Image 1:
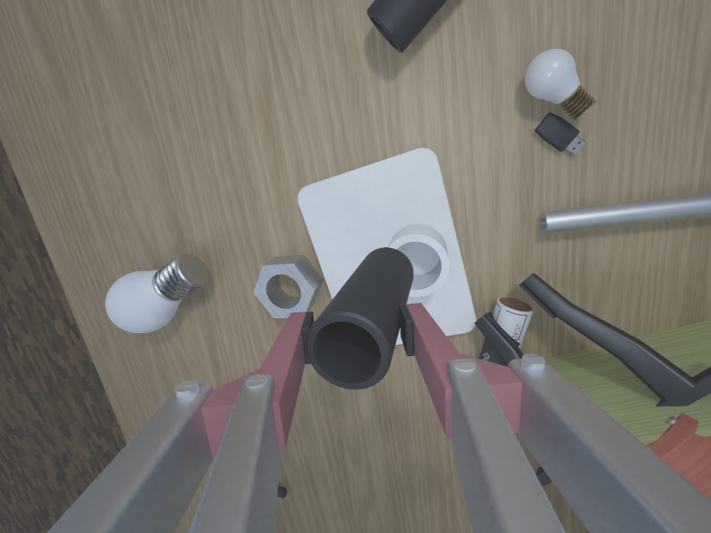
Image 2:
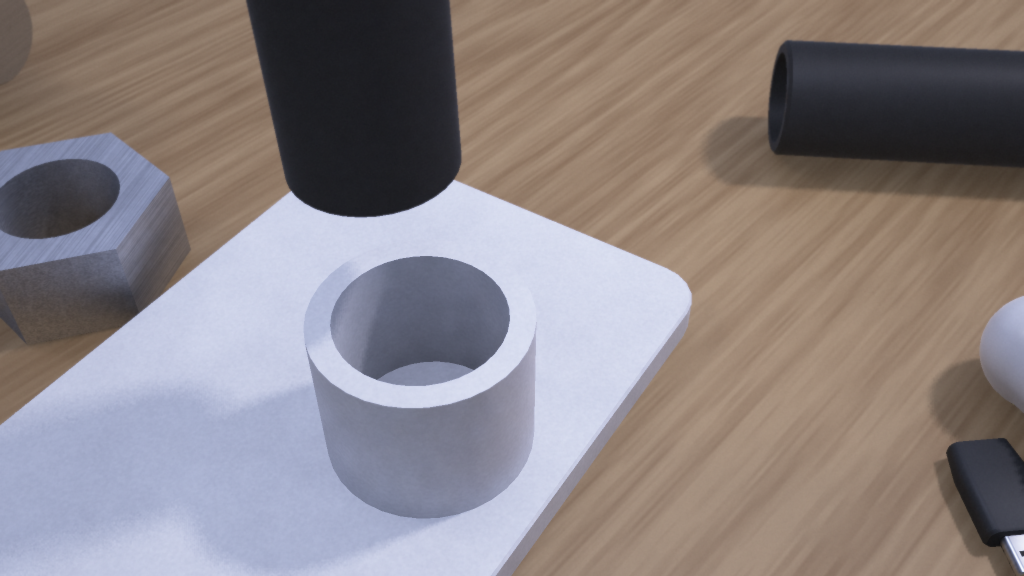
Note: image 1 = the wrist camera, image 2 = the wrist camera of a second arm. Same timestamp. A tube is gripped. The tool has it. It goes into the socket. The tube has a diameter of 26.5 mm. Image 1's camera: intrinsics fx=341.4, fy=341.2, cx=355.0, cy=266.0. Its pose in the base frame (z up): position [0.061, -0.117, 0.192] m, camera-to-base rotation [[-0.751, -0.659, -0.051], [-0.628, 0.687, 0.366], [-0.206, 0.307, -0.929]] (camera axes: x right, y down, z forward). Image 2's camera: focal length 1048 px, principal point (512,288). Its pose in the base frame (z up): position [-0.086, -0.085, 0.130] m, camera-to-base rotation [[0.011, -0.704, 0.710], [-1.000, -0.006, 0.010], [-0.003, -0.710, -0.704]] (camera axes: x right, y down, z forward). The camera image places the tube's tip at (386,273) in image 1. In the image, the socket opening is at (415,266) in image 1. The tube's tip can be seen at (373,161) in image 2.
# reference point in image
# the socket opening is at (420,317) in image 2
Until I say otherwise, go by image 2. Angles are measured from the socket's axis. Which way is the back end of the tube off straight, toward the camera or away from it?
Away from the camera, by 2°.
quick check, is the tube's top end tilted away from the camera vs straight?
yes
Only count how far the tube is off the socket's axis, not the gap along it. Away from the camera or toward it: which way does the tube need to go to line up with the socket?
toward
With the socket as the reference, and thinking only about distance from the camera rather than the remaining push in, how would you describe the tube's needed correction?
Closer to the camera
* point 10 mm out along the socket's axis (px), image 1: (414,272)
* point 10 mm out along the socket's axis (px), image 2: (416,271)
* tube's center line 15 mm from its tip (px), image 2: (360,74)
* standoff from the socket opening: 21 mm
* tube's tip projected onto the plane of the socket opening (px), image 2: (386,265)
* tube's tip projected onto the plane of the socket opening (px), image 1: (391,260)
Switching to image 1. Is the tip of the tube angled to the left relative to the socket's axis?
no
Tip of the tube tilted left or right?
Right
